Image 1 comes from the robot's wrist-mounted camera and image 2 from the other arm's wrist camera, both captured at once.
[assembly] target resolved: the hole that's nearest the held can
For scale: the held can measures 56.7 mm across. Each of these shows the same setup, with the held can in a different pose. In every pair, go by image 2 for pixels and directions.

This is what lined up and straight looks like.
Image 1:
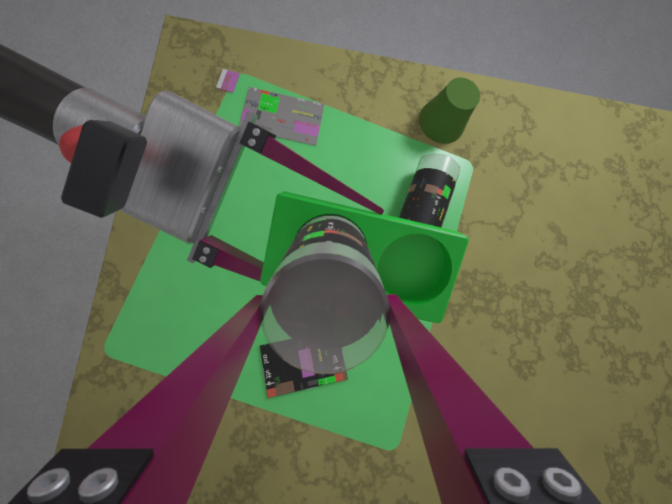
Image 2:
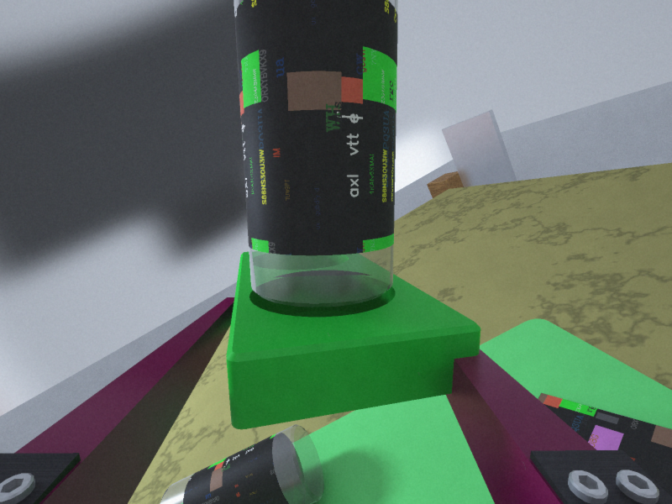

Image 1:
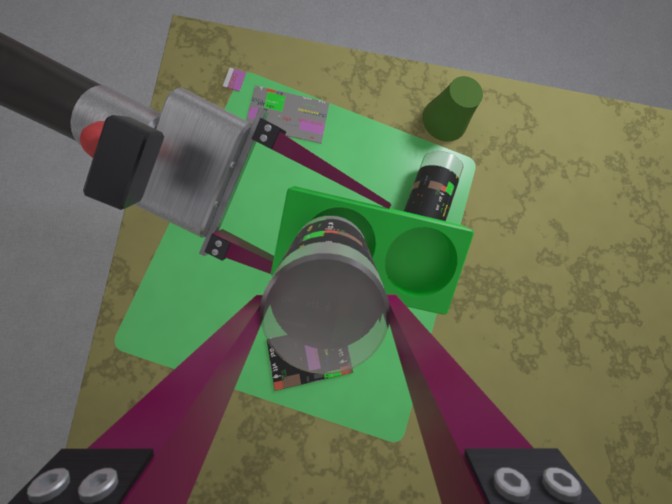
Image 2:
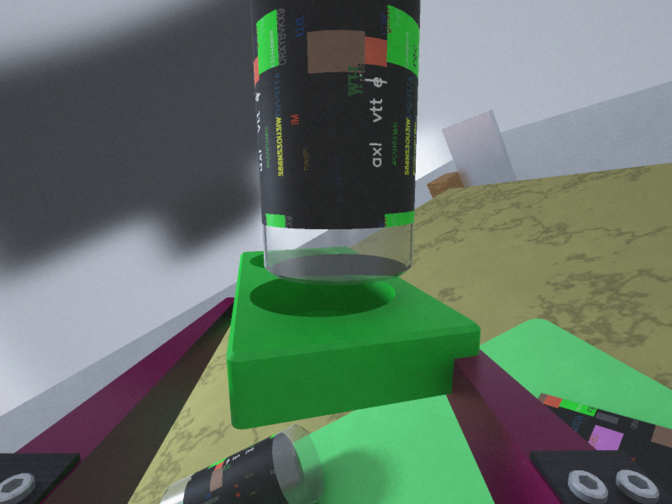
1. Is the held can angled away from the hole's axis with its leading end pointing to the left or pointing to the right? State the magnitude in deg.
0.0°
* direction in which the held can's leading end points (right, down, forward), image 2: [0.01, 0.98, 0.18]

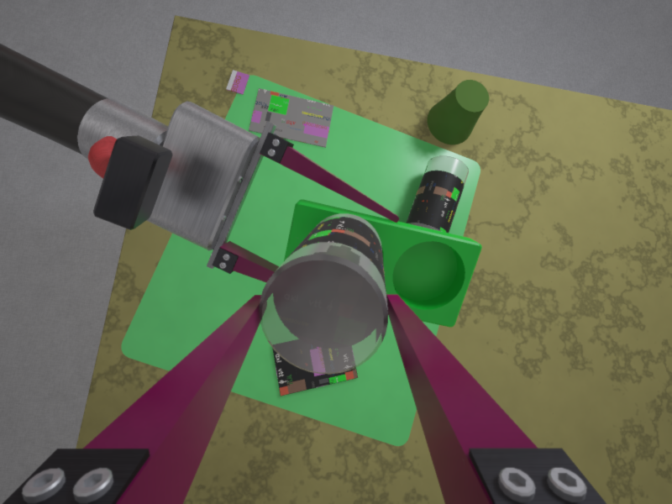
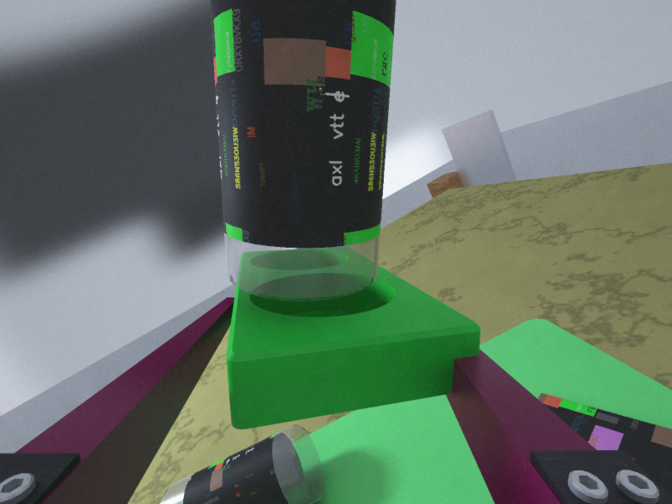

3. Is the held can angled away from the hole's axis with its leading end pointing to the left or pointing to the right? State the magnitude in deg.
left, 2.1°
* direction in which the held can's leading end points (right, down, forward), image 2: [-0.03, 0.96, 0.28]

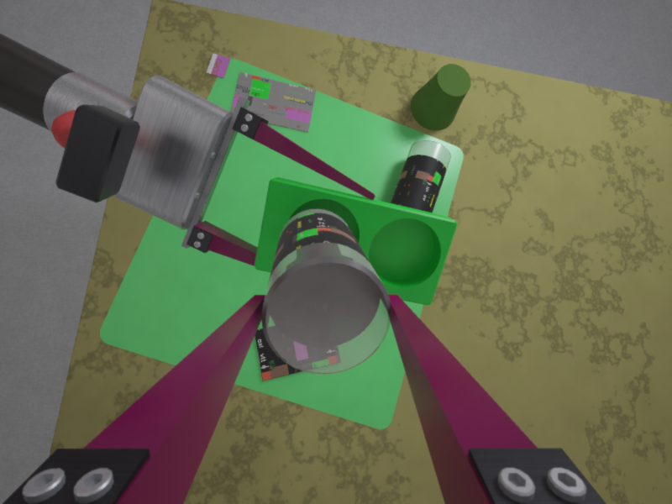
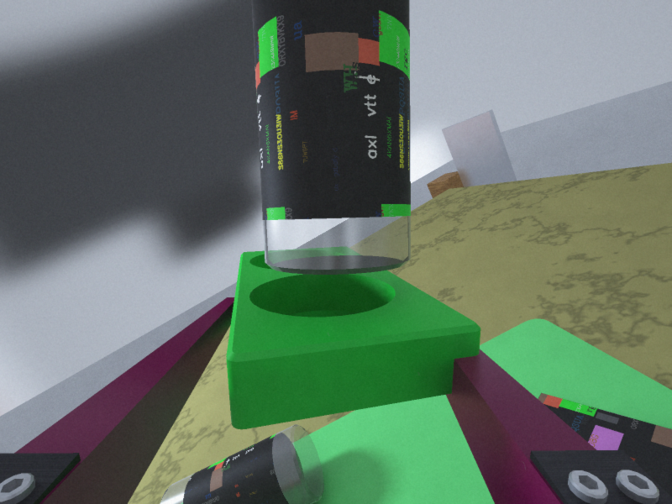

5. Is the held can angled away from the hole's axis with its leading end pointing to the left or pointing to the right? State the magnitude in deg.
right, 0.8°
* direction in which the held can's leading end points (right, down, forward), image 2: [0.03, 0.99, 0.10]
